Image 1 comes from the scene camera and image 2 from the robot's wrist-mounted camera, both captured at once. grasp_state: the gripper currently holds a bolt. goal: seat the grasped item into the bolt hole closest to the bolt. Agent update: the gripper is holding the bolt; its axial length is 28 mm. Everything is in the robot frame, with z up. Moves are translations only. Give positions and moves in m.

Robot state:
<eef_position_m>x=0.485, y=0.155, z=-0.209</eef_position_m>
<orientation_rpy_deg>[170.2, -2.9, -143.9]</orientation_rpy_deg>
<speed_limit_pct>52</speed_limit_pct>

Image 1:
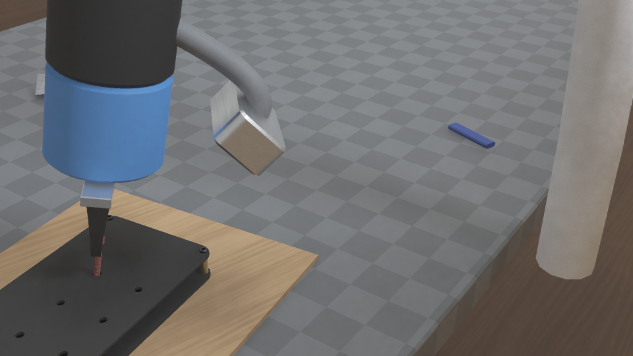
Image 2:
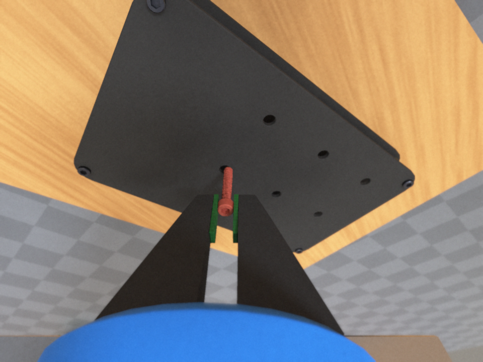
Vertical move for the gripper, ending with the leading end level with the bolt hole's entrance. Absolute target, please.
x=0.485, y=0.155, z=-0.209
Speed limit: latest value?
52%
